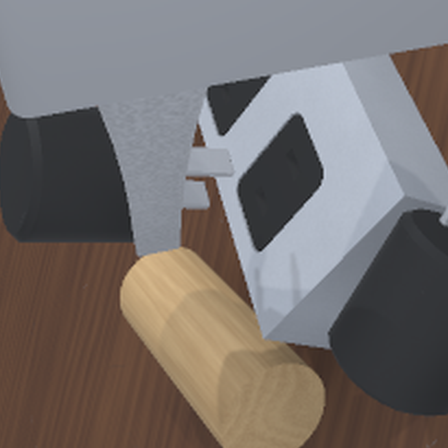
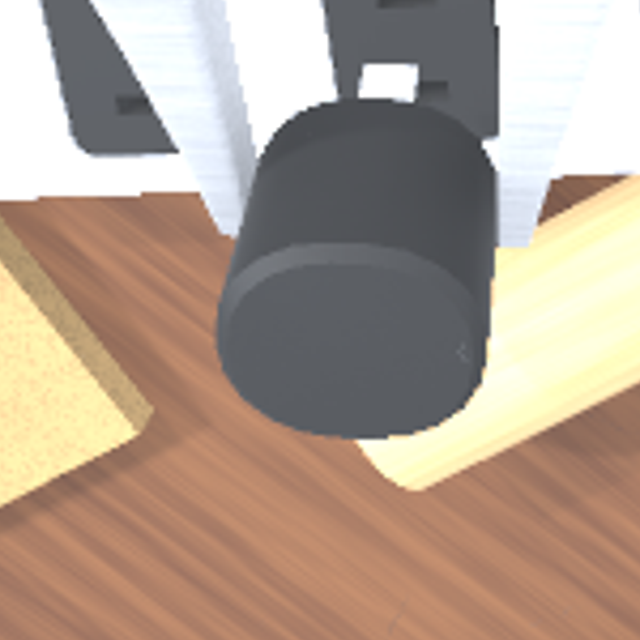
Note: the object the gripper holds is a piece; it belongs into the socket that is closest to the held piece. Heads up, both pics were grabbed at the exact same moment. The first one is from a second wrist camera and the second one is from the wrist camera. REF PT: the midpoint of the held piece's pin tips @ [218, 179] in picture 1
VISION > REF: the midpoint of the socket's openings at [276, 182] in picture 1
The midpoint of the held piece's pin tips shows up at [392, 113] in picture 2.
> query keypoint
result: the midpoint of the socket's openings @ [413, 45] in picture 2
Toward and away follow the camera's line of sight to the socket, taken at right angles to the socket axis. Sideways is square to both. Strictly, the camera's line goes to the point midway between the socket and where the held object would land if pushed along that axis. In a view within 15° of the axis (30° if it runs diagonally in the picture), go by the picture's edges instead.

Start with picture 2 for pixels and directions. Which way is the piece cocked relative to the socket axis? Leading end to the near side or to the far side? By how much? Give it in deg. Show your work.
Leading end at [392, 113]
30 mm back along its center line: [366, 262]
If it were straight, that would be at [333, 222]
The difference has a component of 22.6 px to the far side
At about 8.22 px/mm, that's 22.6 / 8.22 = 2.7 mm
Its back end leans asin(2.7 / 30) = 5° that way, so its leading end points to the near side
Final answer: 5° to the near side
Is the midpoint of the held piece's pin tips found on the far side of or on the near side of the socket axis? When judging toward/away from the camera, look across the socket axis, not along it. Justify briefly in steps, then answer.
Picture 2: leading end at [392, 113], socket at [413, 45]
Picture 1: leading end at [218, 179], socket at [276, 182]
Let g be the gap along the axis, d the offset away from picture 2's camera, and s the offset to the right in picture 2
s ≈ 1.8 mm
In picture 2 it looks 8.4 mm out along the axis: 0.4 g + 0.92 d - 0.01 s = 8.4
In picture 1 it looks 12.5 mm out along the axis: 0.82 g + 0.55 d - 0.16 s = 12.5
Solving: g = 13.4 mm, d = 3.3 mm
Final answer: Far side
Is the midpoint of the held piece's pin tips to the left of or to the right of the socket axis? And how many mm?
1.8 mm right
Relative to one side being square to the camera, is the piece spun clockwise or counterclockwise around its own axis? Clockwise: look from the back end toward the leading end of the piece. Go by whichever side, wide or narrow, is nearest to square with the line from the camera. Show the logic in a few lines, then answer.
Across its leading end, its midline runs from [366, 112] to [418, 114]
Square to the camera, that would run from [366, 109] to [418, 118]
So it's rolled about 9° counterclockwise
Final answer: Counterclockwise
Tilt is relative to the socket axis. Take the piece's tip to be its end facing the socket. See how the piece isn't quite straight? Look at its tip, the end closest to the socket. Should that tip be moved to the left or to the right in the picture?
Right
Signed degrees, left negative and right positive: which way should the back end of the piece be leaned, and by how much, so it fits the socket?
-10°
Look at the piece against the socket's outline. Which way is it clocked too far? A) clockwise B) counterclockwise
A
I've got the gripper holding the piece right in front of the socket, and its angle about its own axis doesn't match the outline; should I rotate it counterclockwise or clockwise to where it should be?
Rotate it 9° counterclockwise.
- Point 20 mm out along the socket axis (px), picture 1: [202, 162]
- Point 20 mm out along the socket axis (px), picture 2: [380, 104]
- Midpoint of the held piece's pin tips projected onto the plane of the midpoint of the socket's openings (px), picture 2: [413, 73]
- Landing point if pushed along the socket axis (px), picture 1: [266, 191]
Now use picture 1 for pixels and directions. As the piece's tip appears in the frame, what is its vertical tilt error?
Tip tilted up
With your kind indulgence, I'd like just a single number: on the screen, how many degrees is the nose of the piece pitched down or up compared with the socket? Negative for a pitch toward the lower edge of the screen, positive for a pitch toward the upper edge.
+11°
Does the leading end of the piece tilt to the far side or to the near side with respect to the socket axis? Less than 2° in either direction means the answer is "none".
Near side
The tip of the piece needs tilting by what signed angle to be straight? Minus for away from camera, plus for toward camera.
-3°
